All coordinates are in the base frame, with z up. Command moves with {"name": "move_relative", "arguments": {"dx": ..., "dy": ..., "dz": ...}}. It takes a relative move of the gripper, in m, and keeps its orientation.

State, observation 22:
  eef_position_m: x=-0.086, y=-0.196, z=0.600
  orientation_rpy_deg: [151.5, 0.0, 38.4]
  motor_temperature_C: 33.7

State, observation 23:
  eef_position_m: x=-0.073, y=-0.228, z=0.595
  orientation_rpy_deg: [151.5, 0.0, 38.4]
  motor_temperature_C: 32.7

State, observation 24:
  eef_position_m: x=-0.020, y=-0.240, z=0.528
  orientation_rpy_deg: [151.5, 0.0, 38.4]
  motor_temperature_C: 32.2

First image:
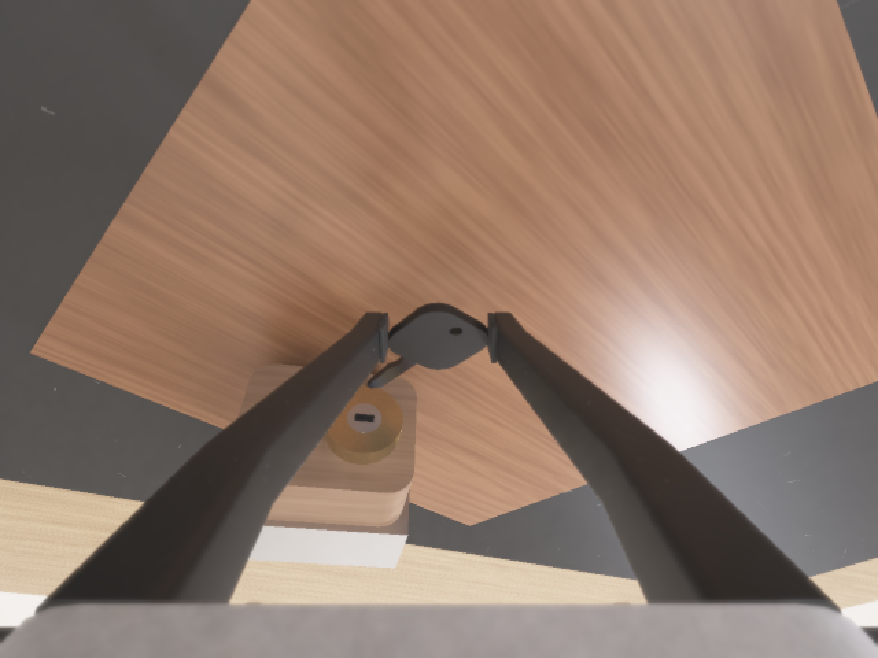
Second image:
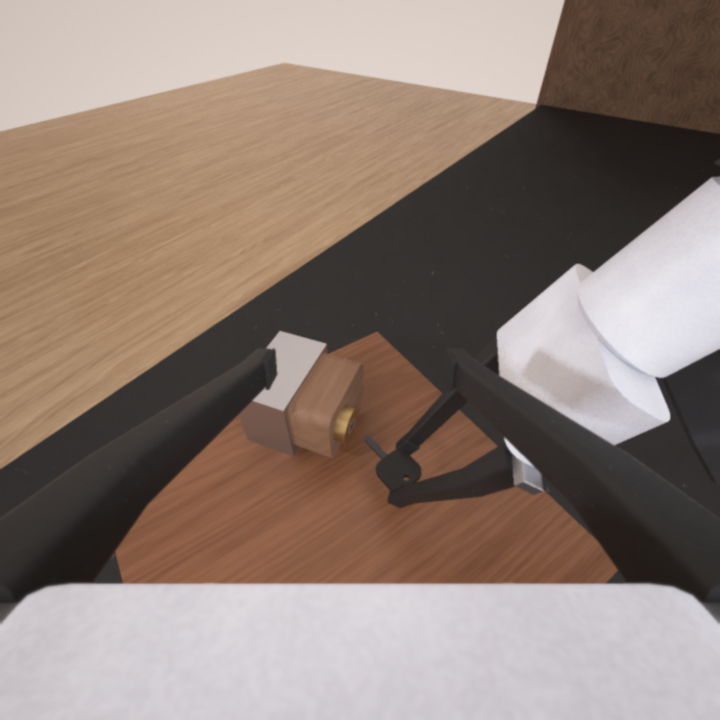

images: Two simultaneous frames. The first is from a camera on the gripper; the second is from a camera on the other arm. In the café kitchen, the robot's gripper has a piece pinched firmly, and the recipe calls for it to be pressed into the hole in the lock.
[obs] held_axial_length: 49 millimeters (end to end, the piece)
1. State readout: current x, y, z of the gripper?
x=-0.020, y=-0.240, z=0.528
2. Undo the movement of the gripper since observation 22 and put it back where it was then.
{"name": "move_relative", "arguments": {"dx": -0.066, "dy": 0.044, "dz": 0.072}}
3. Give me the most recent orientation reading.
[151.5, 0.0, 38.4]
